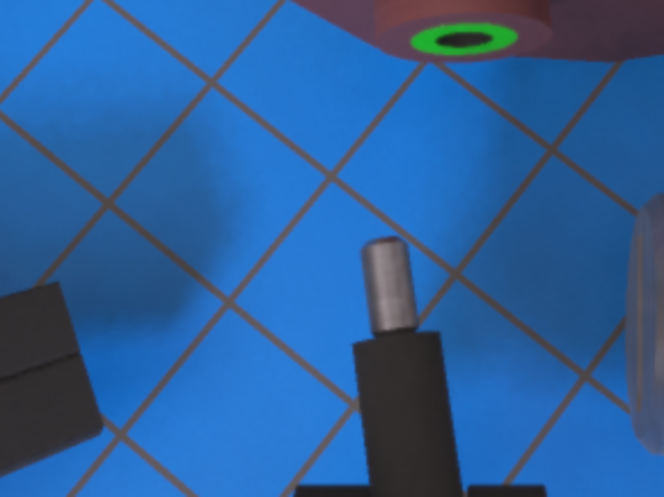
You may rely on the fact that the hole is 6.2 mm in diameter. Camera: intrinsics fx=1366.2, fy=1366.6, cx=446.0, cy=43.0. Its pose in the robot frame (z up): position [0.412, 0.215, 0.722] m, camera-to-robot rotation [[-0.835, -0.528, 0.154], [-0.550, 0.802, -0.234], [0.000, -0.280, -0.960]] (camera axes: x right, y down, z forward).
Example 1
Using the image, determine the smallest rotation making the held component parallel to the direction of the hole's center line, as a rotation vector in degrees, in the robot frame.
[0, 0, -5]
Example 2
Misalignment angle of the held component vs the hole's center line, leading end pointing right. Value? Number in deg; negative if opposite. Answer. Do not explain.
-5
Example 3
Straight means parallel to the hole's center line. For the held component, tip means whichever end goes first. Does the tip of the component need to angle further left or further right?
Further right
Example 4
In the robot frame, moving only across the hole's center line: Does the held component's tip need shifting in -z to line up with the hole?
no
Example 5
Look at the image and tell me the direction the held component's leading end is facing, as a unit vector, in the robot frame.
[0.67, -0.75, 0.00]
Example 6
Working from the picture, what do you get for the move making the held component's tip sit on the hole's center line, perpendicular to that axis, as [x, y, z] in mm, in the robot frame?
[-8.1, -5.9, 16.2]
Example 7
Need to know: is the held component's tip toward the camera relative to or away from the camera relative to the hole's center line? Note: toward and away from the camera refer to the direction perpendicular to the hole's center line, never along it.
away
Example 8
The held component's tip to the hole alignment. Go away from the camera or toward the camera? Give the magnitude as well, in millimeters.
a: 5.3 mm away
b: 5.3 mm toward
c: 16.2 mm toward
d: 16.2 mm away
c
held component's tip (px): (382, 239)
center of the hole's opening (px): (464, 39)
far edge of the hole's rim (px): (463, 47)
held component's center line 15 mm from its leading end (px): (400, 374)
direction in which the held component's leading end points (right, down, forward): [-0.15, -0.95, 0.28]
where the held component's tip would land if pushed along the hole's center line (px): (376, 82)
